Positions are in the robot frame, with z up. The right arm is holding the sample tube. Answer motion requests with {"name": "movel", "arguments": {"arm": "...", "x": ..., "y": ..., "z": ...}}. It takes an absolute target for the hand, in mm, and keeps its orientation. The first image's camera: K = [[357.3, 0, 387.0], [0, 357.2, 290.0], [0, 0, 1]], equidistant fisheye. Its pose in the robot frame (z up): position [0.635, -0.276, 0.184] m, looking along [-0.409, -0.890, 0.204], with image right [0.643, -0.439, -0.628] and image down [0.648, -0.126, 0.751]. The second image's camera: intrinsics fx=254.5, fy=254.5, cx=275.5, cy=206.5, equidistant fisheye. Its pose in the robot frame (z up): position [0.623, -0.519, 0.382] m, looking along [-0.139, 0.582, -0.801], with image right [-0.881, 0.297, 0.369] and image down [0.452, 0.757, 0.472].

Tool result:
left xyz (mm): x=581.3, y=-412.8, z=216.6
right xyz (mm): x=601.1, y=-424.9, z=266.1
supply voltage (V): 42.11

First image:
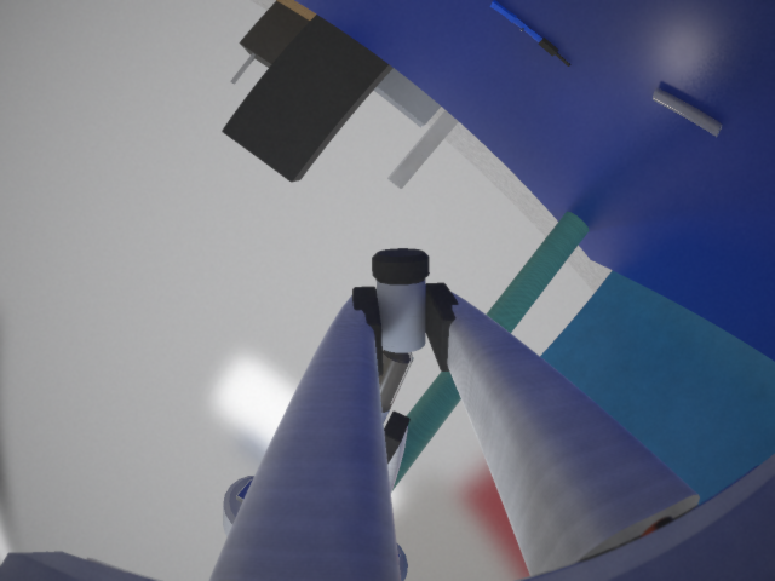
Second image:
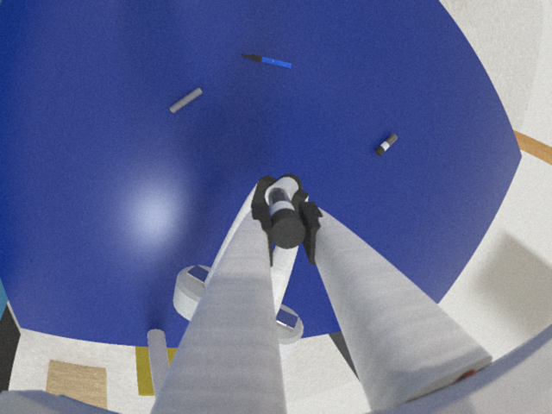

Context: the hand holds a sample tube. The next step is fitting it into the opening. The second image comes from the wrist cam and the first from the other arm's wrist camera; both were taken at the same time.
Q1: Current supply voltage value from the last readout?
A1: 42.11 V
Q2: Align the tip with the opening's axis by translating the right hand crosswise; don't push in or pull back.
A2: {"name": "movel", "arguments": {"arm": "right", "x": 603.2, "y": -424.0, "z": 265.0}}
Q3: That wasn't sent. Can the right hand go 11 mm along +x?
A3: {"name": "movel", "arguments": {"arm": "right", "x": 612.1, "y": -424.9, "z": 266.1}}
